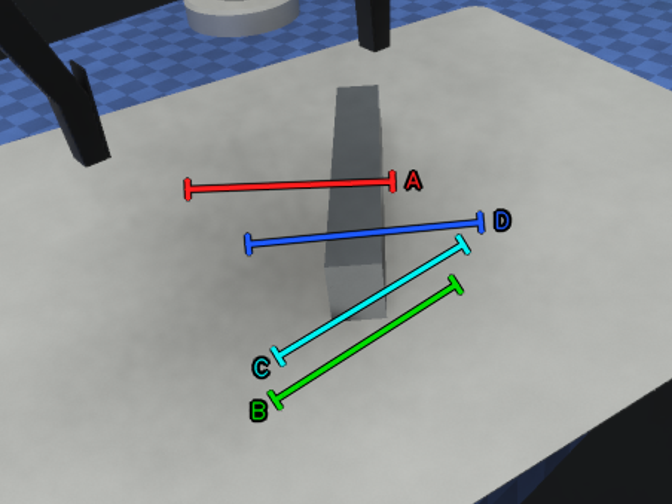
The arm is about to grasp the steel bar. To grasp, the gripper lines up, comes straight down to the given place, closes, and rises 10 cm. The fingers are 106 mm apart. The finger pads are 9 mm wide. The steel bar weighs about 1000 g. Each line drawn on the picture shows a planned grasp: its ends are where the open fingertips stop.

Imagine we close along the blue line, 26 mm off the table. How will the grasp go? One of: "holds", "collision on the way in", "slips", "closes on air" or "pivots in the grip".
pivots in the grip
